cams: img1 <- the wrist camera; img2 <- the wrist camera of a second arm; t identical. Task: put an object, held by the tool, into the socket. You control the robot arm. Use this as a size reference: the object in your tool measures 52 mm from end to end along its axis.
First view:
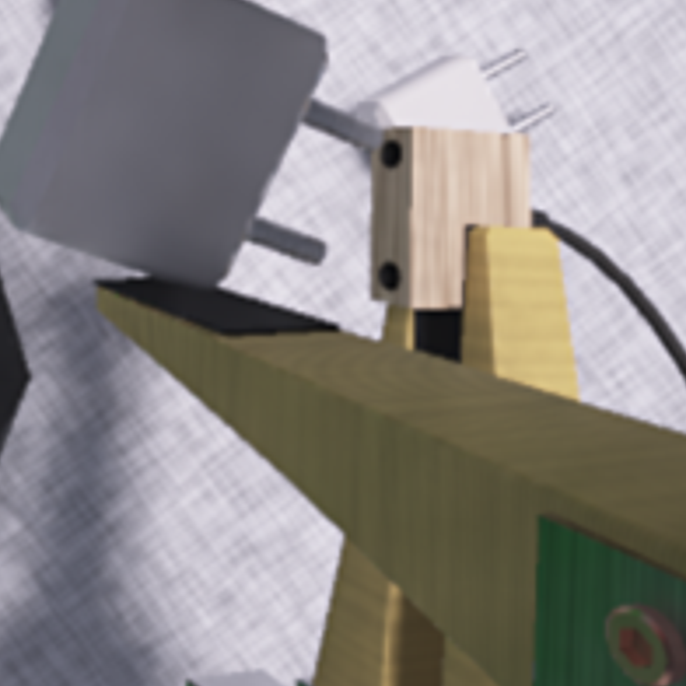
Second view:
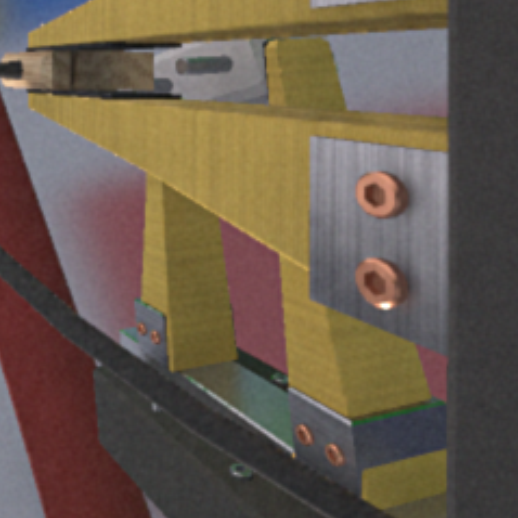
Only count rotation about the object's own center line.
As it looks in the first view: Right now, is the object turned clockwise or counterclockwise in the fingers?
Clockwise
